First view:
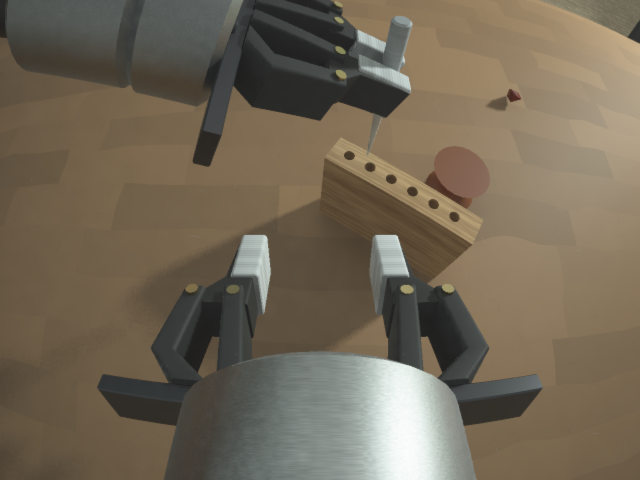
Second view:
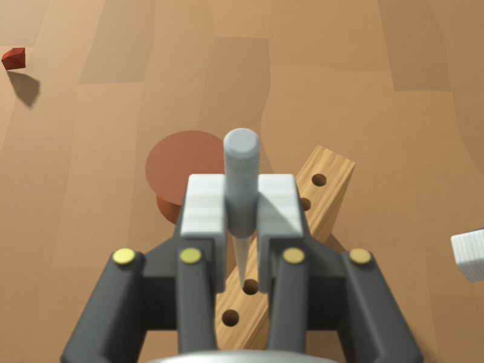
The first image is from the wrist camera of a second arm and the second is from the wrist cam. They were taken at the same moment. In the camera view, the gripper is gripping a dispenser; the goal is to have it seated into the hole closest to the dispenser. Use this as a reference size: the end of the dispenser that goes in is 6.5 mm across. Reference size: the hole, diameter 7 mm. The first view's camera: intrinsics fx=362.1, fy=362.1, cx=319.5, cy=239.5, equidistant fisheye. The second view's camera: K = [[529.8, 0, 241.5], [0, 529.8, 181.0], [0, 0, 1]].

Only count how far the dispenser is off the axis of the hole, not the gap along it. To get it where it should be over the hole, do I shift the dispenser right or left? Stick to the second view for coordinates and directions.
right
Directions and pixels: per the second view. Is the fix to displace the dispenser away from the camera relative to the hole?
Yes
